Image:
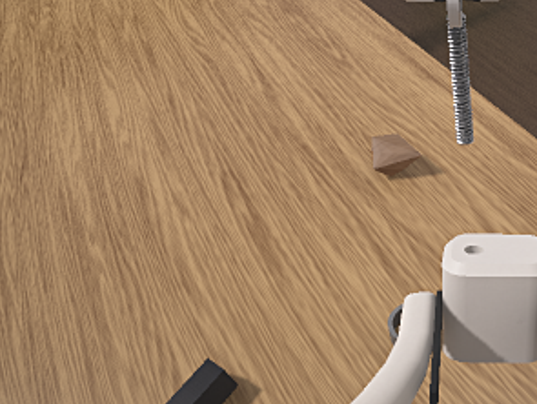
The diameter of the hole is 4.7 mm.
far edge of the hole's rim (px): [473, 245]
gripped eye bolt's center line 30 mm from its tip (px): [455, 11]
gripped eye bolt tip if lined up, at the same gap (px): [474, 141]
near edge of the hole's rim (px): [473, 254]
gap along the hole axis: 26.9 mm

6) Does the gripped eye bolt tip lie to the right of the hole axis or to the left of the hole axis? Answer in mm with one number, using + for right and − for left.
-2.1

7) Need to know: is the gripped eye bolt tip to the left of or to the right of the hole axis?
left

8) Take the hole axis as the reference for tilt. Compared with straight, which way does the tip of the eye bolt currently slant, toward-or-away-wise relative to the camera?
Away from the camera
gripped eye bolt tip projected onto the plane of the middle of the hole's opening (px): [465, 250]
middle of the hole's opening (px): [473, 249]

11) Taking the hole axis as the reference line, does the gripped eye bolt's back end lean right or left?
left
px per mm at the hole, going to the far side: 1.8

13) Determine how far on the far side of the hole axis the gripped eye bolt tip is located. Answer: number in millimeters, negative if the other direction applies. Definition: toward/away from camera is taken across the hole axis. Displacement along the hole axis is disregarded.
-0.3
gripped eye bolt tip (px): [465, 141]
